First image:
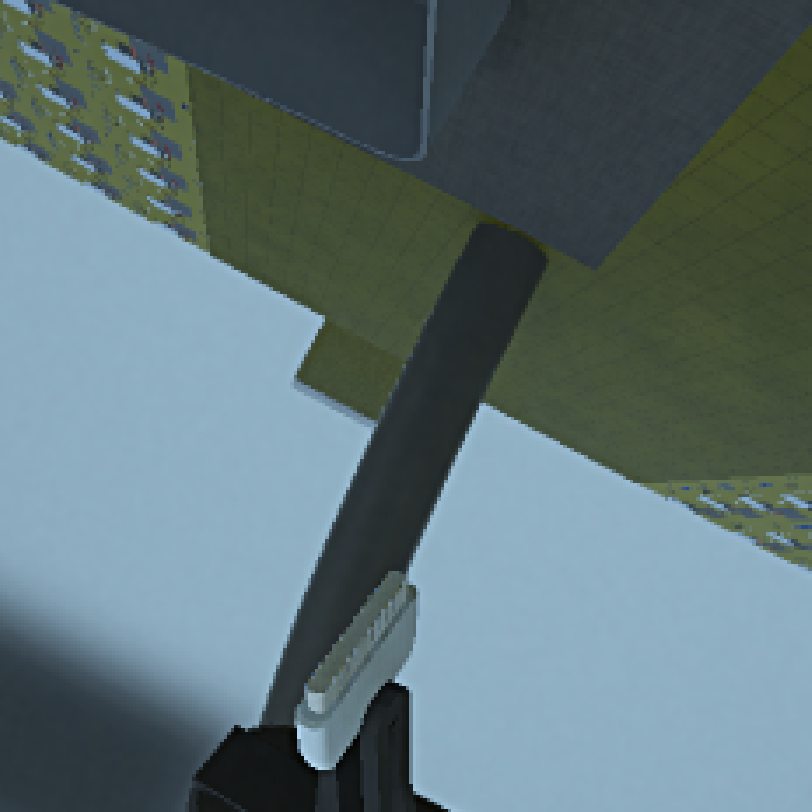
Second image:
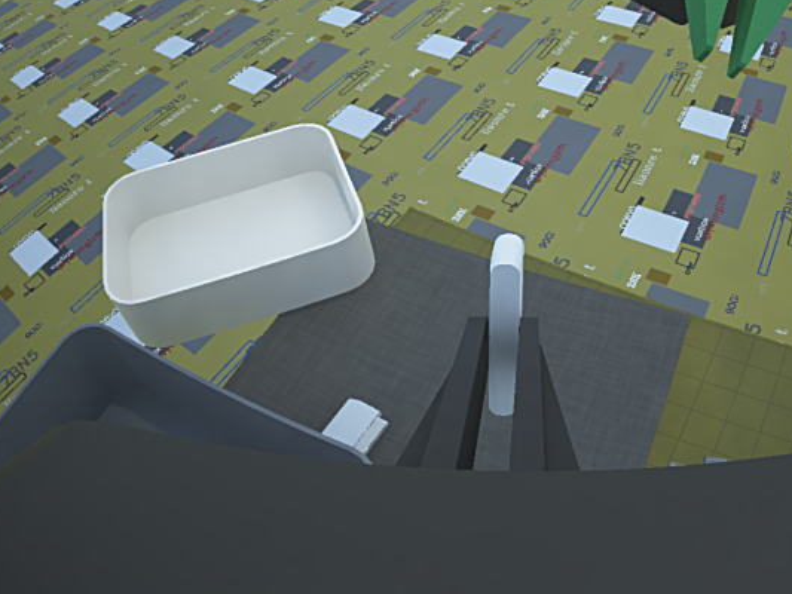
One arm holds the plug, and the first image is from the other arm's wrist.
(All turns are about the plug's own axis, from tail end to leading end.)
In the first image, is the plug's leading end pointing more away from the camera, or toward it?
toward
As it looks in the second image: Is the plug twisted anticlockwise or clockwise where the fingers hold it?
clockwise
